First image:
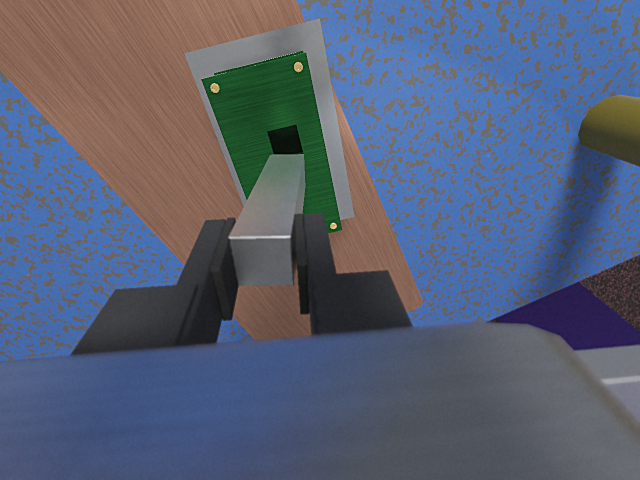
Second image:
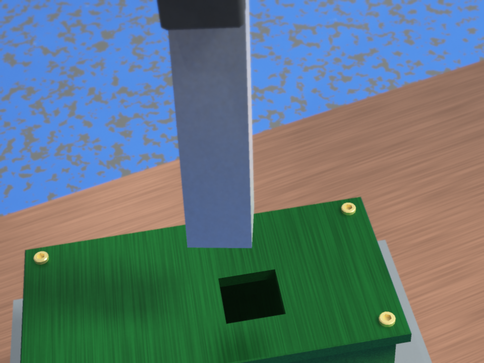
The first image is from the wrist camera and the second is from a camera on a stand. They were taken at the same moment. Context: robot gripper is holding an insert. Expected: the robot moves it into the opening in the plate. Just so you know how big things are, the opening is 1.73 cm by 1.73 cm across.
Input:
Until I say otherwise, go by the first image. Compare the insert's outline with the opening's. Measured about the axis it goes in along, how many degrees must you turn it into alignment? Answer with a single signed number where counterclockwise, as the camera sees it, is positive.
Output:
+11 degrees
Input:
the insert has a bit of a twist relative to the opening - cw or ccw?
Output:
cw
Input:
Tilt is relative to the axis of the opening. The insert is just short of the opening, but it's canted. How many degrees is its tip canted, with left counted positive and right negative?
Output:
-5°
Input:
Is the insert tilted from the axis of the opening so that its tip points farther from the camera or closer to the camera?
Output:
Farther
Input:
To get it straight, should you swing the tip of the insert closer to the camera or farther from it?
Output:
closer
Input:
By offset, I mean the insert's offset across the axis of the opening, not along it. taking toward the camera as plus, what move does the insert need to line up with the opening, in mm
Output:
+6.0 mm
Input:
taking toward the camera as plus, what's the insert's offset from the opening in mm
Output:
-6.0 mm
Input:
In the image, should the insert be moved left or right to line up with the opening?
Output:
Left
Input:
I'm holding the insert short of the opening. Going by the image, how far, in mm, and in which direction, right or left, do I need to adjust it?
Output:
1.4 mm, left
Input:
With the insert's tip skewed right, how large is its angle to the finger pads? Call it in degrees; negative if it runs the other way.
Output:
5
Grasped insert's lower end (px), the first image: [288, 170]
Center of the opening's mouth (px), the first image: [285, 142]
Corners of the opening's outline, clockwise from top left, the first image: [266, 131], [296, 124], [303, 153], [275, 160]
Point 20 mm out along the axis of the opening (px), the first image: [285, 153]
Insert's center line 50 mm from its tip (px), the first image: [276, 212]
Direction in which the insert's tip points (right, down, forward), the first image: [0.00, -0.50, 0.86]
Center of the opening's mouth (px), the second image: [251, 295]
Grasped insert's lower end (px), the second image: [221, 227]
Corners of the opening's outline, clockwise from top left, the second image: [218, 278], [274, 269], [285, 313], [226, 323]
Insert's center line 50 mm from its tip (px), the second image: [212, 66]
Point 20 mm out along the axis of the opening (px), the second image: [246, 249]
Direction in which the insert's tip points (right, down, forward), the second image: [0.03, 0.79, 0.62]
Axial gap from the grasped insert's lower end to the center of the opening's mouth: 0.0302 m
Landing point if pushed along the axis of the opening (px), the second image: [230, 298]
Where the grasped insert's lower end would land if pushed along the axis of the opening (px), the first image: [288, 153]
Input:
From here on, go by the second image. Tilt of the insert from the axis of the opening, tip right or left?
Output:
Left
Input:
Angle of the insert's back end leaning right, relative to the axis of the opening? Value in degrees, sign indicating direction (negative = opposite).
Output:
3
